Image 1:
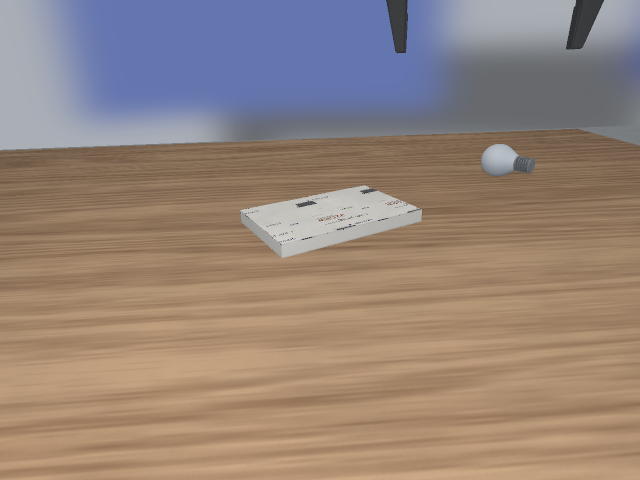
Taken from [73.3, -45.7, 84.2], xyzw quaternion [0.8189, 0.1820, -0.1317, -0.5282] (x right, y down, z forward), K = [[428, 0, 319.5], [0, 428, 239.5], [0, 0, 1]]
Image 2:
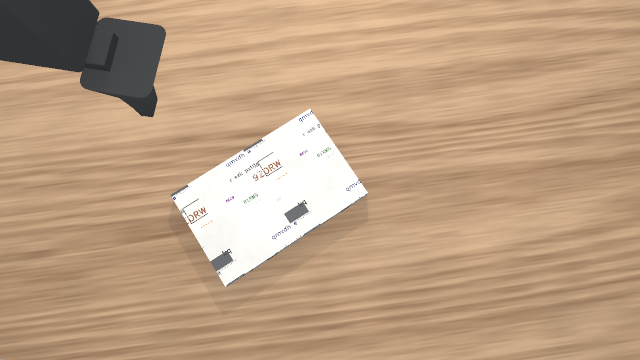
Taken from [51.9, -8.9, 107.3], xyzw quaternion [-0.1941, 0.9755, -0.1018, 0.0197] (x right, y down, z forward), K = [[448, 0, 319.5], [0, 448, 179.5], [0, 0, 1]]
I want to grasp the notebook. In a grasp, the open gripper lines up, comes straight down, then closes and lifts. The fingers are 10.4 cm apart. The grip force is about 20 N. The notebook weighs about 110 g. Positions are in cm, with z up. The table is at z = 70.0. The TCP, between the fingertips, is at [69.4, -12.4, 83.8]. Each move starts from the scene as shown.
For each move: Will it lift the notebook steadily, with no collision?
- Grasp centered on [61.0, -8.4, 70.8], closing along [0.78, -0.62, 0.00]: Yes.
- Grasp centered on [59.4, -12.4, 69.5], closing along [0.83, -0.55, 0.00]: No.
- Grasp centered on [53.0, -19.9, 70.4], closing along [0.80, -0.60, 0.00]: No.
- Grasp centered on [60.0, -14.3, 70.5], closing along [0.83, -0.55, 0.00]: No.
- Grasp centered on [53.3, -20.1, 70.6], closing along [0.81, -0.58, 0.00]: No.
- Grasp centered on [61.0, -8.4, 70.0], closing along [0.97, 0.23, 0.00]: No.
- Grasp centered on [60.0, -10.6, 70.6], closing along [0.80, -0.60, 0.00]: Yes.
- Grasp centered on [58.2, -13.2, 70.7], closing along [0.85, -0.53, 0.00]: Yes.
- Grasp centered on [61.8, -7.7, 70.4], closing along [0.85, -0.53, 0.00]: Yes.
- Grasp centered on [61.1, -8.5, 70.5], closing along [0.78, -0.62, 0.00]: Yes.
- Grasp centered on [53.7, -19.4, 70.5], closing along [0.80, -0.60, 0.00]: No.
